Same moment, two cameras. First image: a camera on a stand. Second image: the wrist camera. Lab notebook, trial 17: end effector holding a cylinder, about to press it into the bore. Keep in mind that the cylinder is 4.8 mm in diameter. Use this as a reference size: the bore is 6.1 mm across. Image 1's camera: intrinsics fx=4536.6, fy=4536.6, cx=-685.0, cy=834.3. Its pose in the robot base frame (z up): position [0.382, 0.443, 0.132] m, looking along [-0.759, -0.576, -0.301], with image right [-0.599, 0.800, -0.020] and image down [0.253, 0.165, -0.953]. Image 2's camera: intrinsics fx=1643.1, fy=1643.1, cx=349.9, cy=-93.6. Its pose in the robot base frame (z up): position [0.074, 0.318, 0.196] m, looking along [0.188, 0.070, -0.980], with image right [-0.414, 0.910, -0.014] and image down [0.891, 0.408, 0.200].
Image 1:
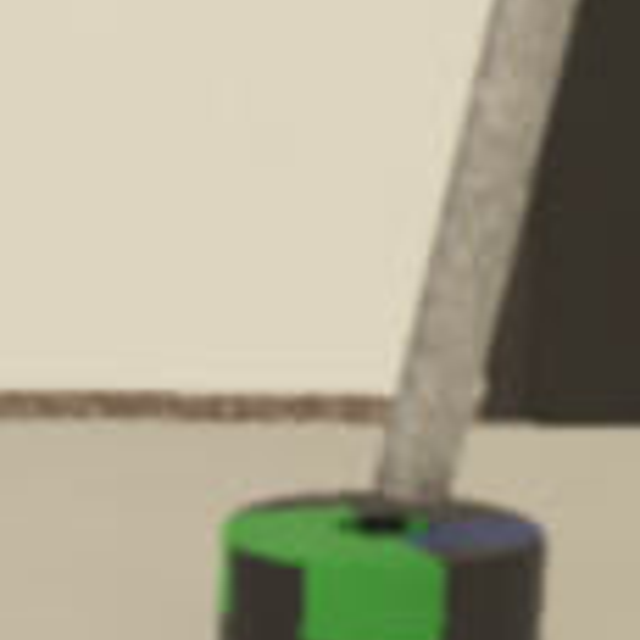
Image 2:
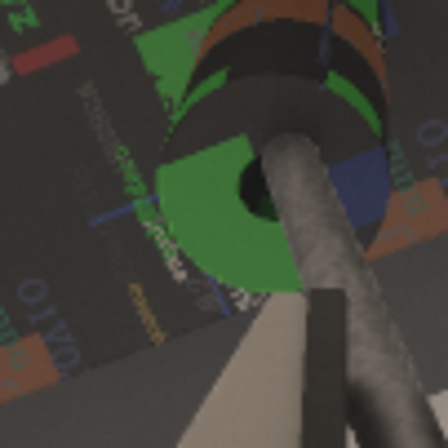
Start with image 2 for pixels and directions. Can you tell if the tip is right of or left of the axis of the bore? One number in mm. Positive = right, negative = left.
1.1

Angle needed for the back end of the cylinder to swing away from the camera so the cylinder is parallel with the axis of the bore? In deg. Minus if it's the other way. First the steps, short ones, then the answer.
Tip at (290, 160)
30 mm back along its center line: (351, 315)
If it were straight, that would be at (267, 321)
The difference has a component of 14.2 px toward the camera
At about 14.13 px/mm, that's 14.2 / 14.13 = 1.0 mm
Its back end leans asin(1.0 / 30) = 2° that way, so its tip points away from the camera
Answer: 2

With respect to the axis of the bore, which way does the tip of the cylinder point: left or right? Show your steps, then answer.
Tip at (290, 160)
30 mm back along its center line: (351, 315)
If it were straight, that would be at (267, 321)
The difference has a component of 82.0 px right
At about 15.2 px/mm, that's 82.0 / 15.2 = 5.4 mm
Its back end leans asin(5.4 / 30) = 10° that way, so its tip points left
Answer: left

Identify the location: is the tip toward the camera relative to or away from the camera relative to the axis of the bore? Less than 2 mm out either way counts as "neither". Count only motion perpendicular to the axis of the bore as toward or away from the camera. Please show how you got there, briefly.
Image 2: tip at (290, 160), bore at (273, 187)
Image 1: tip at (410, 492), bore at (383, 525)
Let g be the gap along the axis, d the offset away from image 2's camera, and s the offset to the right in image 2
s ≈ 1.1 mm
In image 2 it looks -2.4 mm out along the axis: 0.37 g + 0.93 d - 0.01 s = -2.4
In image 1 it looks 2.1 mm out along the axis: 0.97 g - 0.23 d - 0.03 s = 2.1
Solving: g = 1.5 mm, d = -3.1 mm
Answer: toward

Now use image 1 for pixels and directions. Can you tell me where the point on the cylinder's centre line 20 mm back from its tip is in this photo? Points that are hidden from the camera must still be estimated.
(488, 178)

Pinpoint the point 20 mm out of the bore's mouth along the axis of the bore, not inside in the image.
(400, 203)

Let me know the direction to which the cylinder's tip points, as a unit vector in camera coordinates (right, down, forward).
[-0.16, 0.93, 0.33]

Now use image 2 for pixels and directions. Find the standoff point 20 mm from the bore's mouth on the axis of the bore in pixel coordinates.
(257, 287)

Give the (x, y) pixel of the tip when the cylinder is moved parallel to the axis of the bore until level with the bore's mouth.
(291, 154)

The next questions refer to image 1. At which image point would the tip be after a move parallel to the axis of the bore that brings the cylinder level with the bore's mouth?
(408, 515)
